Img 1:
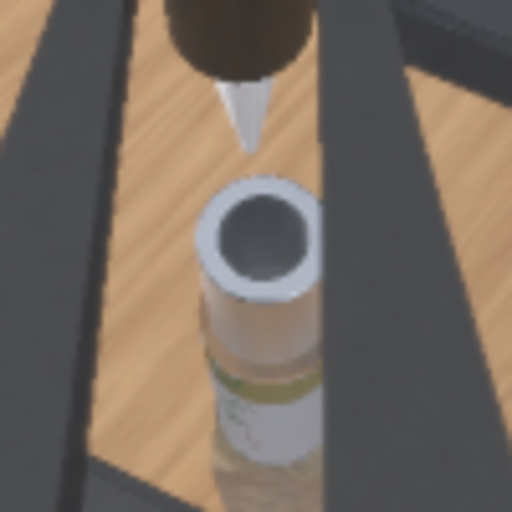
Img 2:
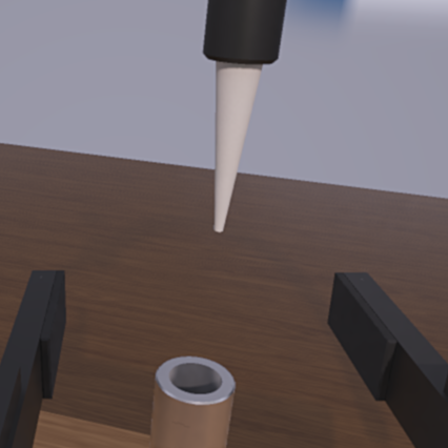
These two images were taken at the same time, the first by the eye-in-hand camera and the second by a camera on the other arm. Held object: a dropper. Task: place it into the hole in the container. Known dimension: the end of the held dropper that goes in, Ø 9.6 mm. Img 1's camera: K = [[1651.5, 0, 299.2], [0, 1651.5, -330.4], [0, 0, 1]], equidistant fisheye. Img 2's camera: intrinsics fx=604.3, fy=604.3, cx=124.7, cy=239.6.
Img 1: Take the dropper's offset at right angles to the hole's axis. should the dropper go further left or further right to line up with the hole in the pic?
further right
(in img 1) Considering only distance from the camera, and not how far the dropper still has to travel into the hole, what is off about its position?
It is too close to the camera
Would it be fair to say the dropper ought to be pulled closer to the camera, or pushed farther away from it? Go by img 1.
pushed
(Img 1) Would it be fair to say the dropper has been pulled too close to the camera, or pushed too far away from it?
pulled
